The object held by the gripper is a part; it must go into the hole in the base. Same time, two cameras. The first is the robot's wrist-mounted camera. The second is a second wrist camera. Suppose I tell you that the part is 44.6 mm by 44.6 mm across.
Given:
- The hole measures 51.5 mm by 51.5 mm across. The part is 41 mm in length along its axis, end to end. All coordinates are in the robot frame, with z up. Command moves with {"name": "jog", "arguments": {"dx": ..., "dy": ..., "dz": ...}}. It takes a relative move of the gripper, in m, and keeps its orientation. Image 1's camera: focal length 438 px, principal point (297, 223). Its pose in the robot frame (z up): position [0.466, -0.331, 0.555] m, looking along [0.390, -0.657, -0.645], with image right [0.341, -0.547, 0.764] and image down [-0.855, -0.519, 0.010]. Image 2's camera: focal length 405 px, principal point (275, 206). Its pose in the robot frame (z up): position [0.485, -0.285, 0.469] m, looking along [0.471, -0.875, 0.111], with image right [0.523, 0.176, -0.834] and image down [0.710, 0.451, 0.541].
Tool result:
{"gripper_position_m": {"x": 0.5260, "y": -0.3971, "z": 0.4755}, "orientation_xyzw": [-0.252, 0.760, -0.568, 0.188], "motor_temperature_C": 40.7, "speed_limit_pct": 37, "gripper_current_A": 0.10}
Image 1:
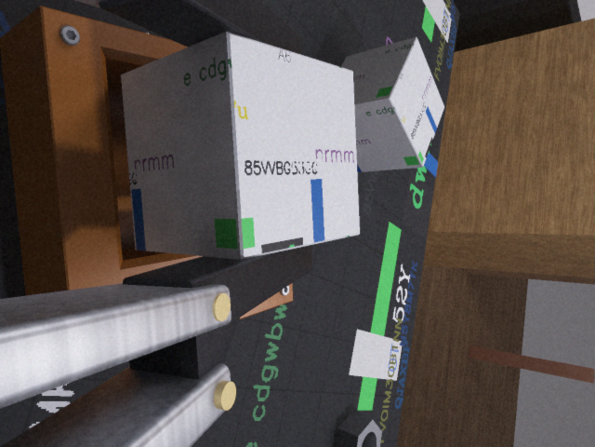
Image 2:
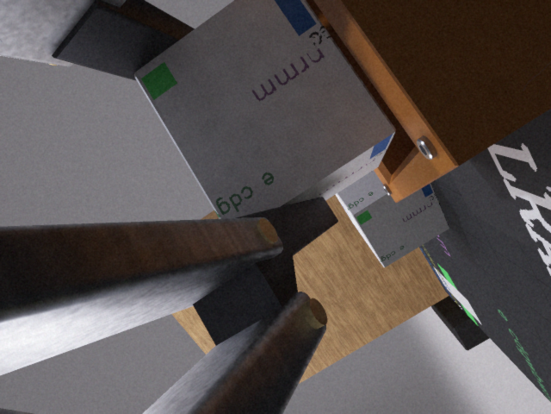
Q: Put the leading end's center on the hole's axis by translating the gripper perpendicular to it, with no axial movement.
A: {"name": "jog", "arguments": {"dx": 0.0013, "dy": -0.0004, "dz": 0.0000}}
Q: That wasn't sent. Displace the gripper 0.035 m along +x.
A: {"name": "jog", "arguments": {"dx": 0.0350, "dy": 0.0000, "dz": 0.0000}}
